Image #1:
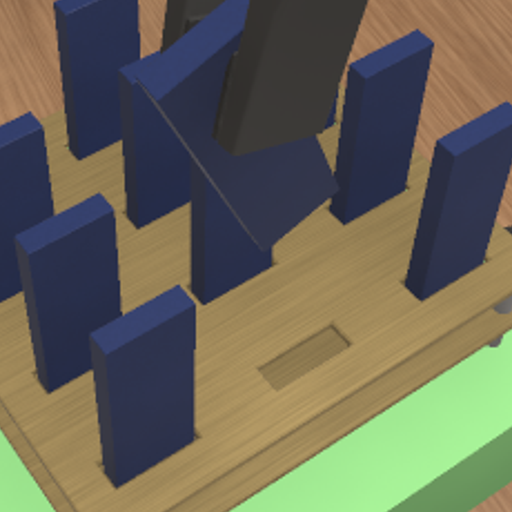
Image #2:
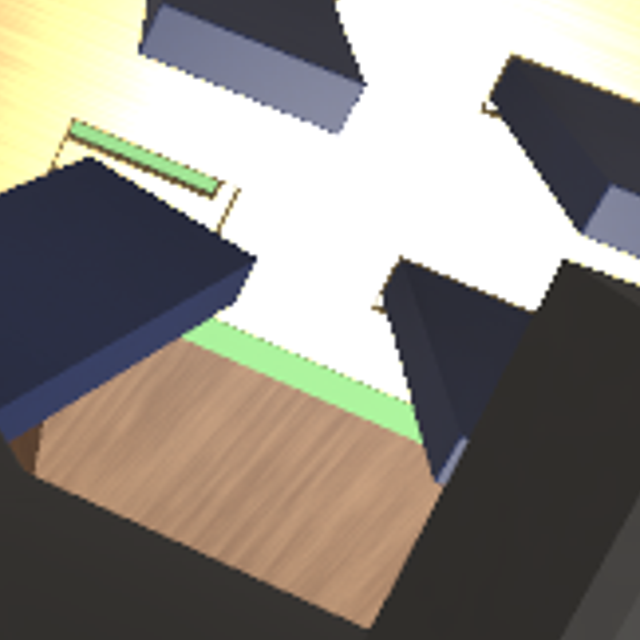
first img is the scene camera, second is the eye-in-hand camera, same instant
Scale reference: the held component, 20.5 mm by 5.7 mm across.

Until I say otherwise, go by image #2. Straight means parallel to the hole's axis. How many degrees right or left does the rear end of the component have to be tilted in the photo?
26° right.

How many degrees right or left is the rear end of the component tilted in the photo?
26° left.

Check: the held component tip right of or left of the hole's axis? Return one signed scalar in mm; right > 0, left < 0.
3

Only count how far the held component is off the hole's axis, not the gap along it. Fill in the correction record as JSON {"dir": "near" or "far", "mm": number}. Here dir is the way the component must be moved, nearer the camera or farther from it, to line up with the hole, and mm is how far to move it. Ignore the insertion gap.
{"dir": "far", "mm": 8}

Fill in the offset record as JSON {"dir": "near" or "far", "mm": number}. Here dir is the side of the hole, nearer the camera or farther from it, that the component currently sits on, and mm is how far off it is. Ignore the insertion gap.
{"dir": "near", "mm": 8}
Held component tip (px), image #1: (293, 211)
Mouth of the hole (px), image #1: (304, 354)
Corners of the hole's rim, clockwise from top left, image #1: (257, 366), (331, 322), (351, 343), (276, 389)
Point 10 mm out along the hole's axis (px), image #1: (307, 330)
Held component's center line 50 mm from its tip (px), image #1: (244, 125)
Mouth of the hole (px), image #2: (143, 180)
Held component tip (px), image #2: (162, 226)
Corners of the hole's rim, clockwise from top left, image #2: (74, 122), (237, 190), (212, 238), (52, 169)
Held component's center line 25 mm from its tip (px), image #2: (35, 290)
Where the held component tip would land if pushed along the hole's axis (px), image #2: (170, 122)
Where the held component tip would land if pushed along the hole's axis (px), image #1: (281, 330)

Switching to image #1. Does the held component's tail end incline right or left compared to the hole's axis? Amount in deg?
Left, 11°

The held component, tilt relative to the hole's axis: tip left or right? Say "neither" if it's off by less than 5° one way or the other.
Right

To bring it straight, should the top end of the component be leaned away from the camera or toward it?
Lean it 24 degrees away from the camera.

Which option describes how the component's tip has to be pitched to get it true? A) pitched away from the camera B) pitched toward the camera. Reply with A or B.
B
